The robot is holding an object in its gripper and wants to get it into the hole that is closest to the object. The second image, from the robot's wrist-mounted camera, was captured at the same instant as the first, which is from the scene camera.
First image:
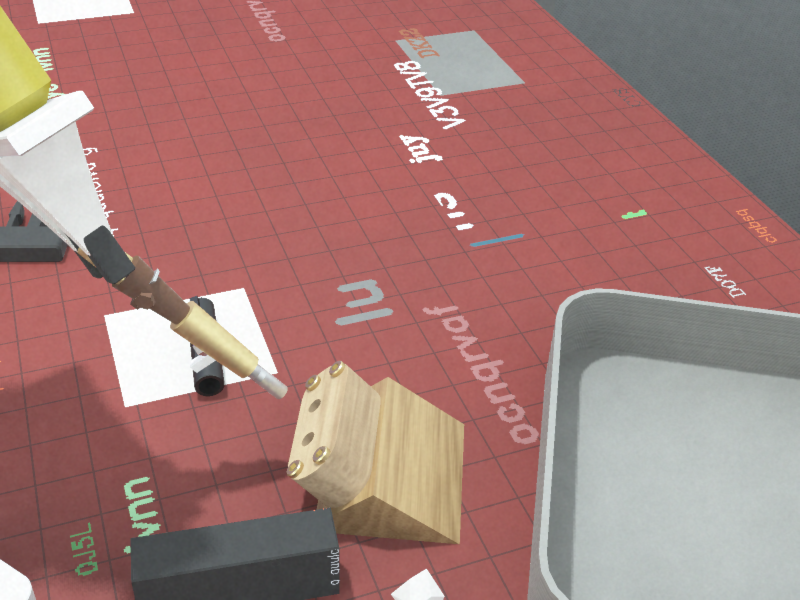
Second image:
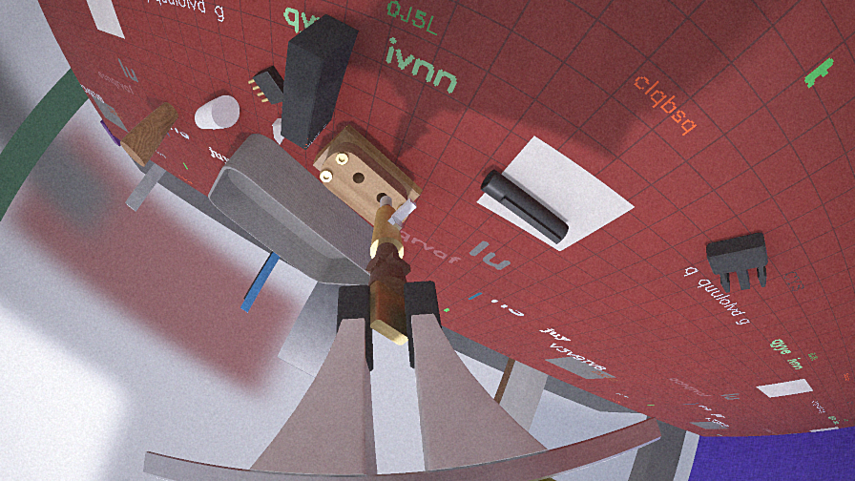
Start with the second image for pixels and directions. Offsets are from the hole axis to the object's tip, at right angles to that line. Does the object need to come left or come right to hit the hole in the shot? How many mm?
Left, 2 mm

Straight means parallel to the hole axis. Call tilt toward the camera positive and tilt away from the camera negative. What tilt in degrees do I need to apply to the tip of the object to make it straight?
+2°

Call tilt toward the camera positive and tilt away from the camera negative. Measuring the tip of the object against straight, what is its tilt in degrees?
-2°

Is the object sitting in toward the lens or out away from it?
in

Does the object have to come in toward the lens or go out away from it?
out

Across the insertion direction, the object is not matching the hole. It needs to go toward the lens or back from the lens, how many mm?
Back from the lens, 4 mm.
